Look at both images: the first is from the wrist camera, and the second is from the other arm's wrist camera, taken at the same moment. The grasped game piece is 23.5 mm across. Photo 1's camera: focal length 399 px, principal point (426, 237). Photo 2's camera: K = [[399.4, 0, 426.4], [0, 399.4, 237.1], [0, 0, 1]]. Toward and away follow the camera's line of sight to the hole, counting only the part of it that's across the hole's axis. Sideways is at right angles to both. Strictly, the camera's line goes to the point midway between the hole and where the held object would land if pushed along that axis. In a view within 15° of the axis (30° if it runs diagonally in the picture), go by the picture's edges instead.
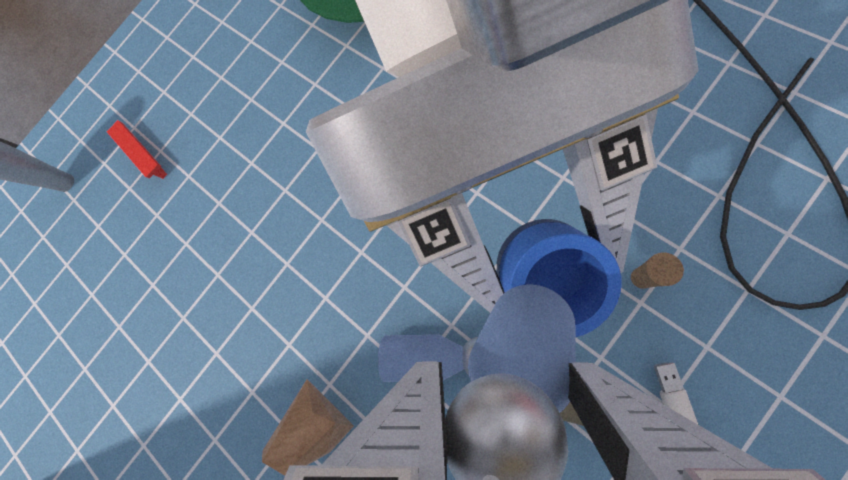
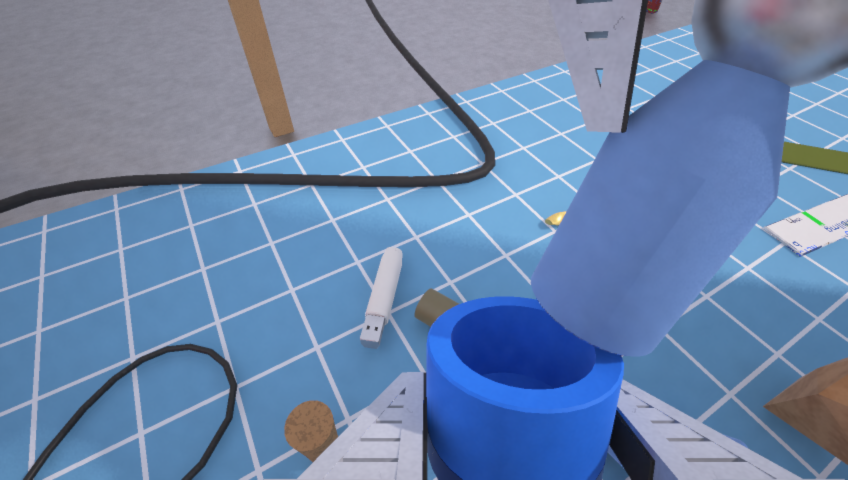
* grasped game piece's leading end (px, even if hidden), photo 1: (532, 322)
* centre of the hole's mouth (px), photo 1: (565, 288)
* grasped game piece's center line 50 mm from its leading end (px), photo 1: (504, 434)
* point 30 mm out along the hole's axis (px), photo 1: (611, 336)
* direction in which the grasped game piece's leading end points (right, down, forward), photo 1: [0.34, -0.20, 0.92]
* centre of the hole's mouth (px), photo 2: (520, 340)
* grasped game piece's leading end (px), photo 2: (590, 308)
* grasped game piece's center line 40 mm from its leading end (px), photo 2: (736, 86)
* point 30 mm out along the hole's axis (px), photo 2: (536, 170)
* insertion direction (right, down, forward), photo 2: [0.00, 0.94, 0.34]
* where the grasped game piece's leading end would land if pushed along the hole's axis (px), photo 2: (587, 327)
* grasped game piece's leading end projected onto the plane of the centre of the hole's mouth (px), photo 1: (528, 316)
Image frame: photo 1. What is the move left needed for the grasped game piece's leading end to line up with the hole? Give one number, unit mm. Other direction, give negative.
-10.5
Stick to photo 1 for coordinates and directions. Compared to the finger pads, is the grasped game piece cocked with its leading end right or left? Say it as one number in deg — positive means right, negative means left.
20
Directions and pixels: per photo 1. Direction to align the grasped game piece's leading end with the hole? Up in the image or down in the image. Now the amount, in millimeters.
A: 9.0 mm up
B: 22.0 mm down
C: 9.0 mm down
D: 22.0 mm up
A
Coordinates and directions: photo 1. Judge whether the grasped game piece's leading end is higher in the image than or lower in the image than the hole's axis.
lower
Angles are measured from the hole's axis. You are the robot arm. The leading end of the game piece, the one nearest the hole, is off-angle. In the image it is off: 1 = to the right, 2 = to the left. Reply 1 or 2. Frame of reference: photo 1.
1
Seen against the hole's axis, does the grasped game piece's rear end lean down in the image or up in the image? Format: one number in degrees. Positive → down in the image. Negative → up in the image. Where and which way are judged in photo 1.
-1
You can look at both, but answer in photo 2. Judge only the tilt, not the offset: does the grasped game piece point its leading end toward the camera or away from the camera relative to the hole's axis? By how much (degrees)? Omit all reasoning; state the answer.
away, 2°
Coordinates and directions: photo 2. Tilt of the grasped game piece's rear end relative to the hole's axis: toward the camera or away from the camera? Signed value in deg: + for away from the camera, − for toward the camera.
-2
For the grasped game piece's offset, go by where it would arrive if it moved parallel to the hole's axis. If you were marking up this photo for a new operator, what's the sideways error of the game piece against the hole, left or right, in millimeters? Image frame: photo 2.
Right, 10.9 mm
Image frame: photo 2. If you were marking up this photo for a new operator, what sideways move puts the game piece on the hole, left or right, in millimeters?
Left, 10.9 mm
